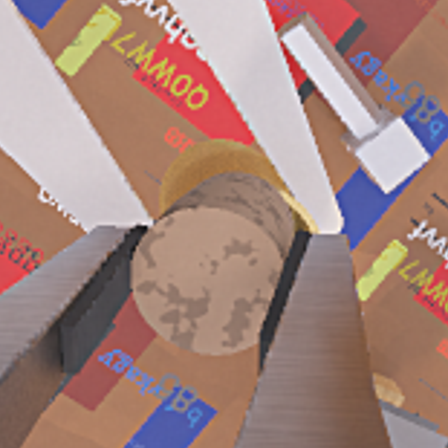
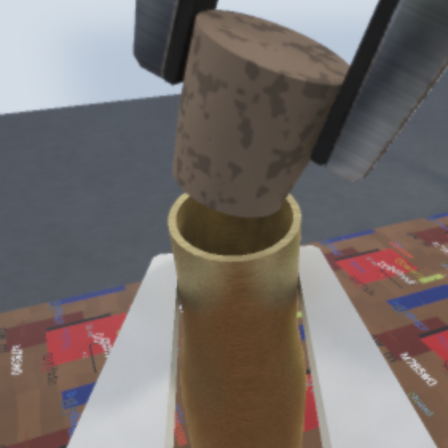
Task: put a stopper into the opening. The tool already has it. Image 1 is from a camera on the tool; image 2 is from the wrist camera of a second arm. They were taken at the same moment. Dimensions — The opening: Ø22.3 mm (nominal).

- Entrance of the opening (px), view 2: [234, 215]
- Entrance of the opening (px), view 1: [254, 257]
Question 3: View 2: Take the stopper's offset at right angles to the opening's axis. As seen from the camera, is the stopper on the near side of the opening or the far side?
near
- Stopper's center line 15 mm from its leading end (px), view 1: [219, 260]
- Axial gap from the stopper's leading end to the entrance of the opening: 14 mm
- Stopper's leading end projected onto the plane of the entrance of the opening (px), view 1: [231, 216]
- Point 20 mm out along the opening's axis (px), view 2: [229, 122]
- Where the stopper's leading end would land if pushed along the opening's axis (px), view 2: [232, 245]
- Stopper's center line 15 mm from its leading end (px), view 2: [258, 97]
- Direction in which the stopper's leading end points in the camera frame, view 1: [0.11, -0.26, 0.96]
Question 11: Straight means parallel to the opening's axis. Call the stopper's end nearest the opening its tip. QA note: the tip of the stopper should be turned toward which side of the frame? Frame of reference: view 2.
Right
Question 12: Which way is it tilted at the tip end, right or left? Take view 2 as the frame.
left
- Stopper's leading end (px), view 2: [229, 182]
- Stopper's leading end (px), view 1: [237, 225]
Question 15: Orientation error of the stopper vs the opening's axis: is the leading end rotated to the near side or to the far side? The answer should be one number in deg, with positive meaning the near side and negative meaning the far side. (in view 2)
4
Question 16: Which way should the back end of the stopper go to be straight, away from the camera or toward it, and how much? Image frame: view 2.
Toward the camera, 4 degrees.
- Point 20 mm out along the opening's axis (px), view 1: [264, 276]
